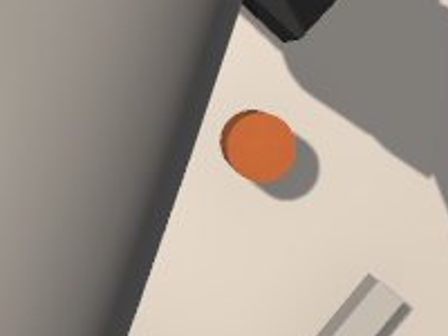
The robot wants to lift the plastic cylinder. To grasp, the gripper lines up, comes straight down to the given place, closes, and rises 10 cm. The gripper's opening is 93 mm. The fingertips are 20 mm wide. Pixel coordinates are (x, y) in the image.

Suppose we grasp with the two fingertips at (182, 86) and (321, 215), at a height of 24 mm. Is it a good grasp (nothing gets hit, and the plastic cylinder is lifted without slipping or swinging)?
Yes
